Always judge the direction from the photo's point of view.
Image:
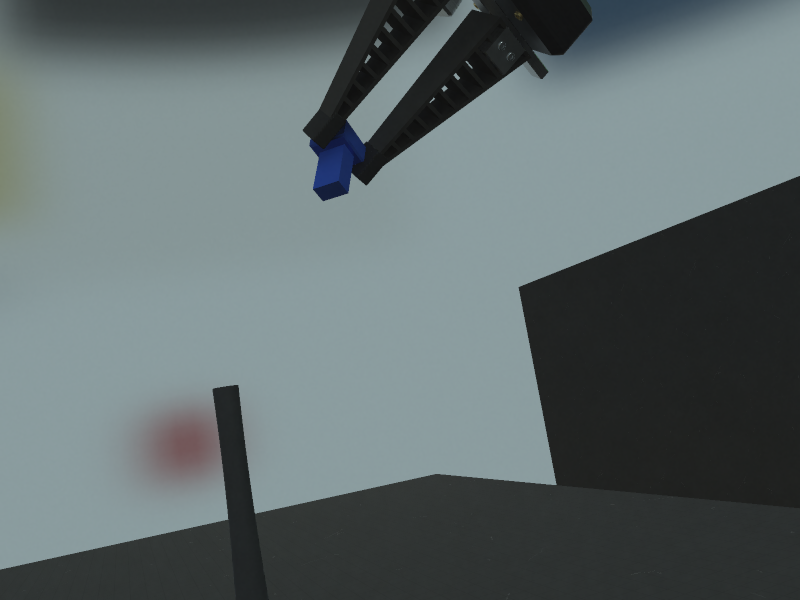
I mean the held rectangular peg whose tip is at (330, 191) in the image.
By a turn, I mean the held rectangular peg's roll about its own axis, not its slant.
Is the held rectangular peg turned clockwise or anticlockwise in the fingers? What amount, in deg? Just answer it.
Clockwise, 13.4°
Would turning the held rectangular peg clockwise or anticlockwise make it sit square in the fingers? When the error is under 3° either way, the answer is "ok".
Anticlockwise
